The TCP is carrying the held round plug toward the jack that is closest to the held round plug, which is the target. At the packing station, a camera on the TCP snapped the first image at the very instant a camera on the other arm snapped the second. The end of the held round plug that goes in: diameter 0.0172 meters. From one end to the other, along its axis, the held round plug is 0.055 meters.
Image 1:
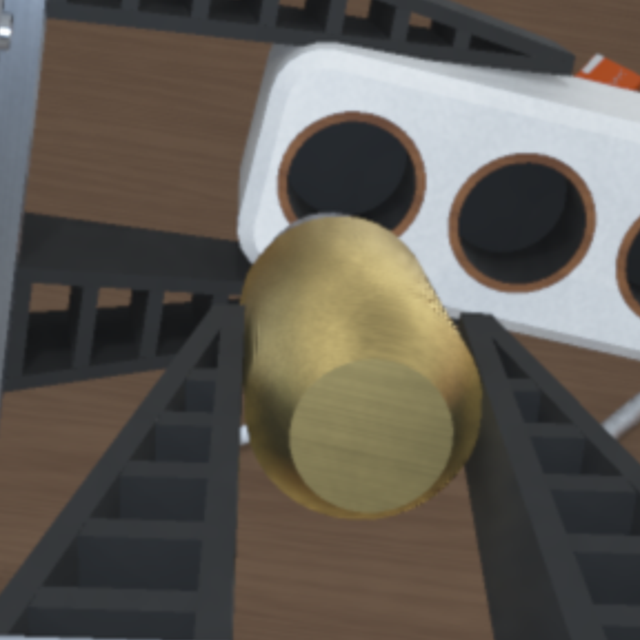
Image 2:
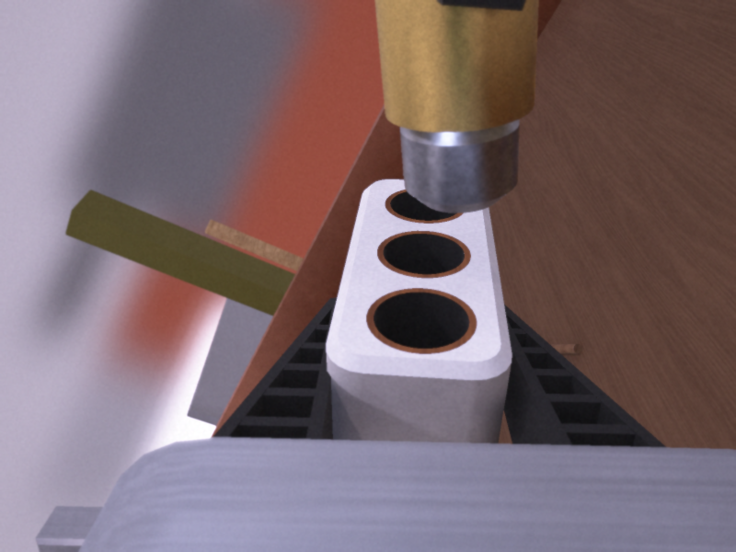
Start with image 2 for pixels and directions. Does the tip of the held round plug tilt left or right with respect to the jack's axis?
right
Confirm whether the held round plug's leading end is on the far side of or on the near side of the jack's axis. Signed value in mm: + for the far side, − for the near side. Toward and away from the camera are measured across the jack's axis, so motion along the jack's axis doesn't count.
-3.2
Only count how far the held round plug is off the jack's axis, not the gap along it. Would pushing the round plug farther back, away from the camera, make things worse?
No
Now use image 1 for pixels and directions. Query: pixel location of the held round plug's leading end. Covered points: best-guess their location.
(327, 279)
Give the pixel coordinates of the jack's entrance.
(351, 184)
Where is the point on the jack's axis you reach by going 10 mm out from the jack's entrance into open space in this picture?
(356, 206)
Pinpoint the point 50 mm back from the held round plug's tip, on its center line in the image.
(366, 419)
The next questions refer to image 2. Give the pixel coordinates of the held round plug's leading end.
(460, 195)
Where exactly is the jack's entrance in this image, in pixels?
(421, 318)
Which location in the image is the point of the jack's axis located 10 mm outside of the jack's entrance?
(423, 272)
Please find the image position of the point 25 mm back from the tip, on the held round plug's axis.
(456, 25)
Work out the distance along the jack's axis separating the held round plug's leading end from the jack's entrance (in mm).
26.5 mm
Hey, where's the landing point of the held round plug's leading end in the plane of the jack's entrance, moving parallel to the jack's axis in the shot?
(448, 331)
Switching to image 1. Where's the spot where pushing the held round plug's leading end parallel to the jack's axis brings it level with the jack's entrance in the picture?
(317, 212)
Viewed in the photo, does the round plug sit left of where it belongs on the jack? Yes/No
Yes
